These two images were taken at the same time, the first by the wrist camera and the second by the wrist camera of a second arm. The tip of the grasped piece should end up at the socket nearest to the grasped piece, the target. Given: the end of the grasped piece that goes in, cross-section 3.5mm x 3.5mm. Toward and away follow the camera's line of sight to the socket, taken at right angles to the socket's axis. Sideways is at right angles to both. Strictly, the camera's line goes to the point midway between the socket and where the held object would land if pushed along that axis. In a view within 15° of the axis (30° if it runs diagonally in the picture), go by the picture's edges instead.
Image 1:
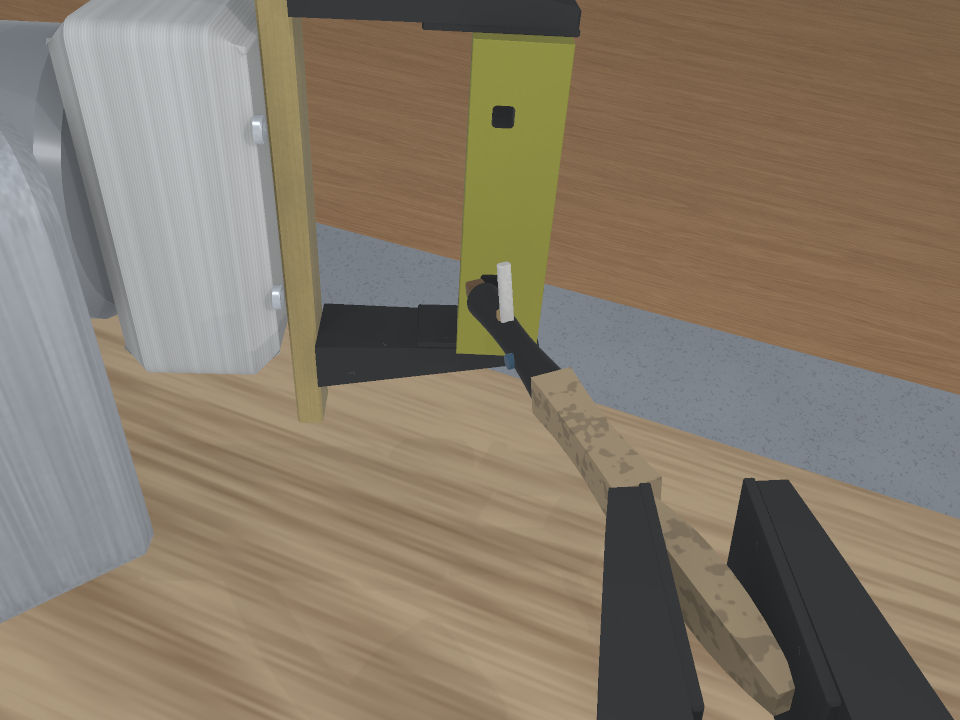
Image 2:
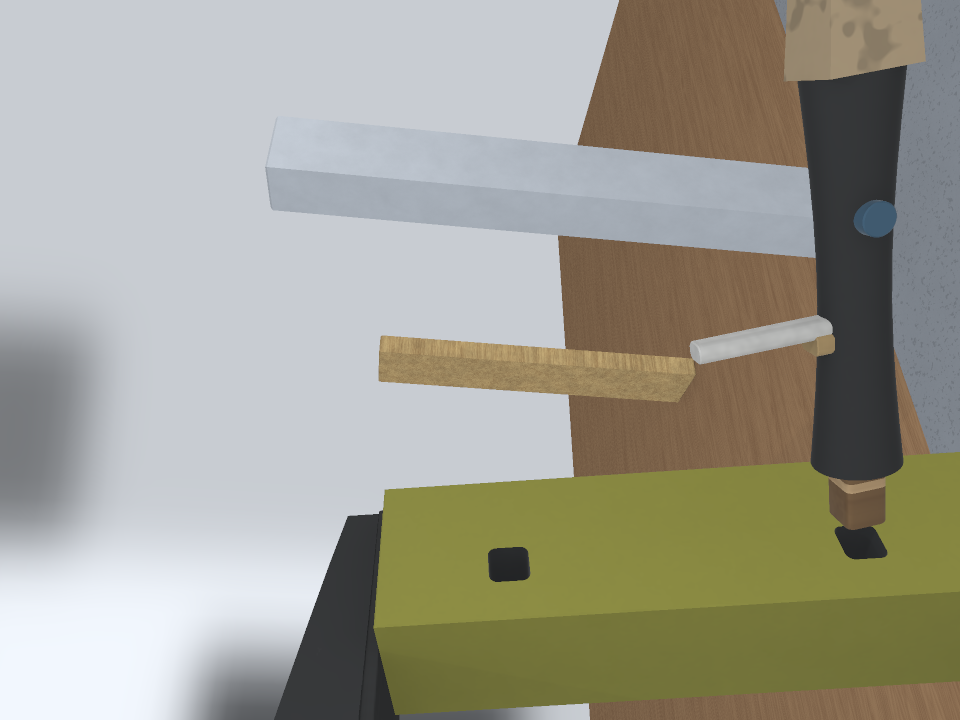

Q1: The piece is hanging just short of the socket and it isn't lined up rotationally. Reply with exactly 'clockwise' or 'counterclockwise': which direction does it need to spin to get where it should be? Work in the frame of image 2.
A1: clockwise
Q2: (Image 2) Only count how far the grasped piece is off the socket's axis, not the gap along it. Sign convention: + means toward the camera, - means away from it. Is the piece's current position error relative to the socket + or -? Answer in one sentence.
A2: The error is +.
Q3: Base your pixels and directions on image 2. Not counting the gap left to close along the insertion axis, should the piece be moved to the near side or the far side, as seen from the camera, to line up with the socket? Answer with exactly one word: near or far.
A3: far
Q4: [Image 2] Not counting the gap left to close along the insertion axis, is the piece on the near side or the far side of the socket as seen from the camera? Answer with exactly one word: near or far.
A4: near
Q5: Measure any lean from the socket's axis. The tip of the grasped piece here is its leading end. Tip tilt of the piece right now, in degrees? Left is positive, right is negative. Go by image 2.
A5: -16°
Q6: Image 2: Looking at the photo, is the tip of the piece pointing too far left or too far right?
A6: It's pointing too far right.
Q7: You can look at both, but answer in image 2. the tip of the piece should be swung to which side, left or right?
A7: left
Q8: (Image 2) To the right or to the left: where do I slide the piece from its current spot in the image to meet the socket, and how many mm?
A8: To the right, 1.0 mm
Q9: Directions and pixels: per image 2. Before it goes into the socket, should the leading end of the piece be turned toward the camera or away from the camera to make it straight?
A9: away
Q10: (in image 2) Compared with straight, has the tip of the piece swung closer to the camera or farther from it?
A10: closer
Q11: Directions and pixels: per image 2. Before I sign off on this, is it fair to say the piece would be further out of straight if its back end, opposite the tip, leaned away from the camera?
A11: Yes
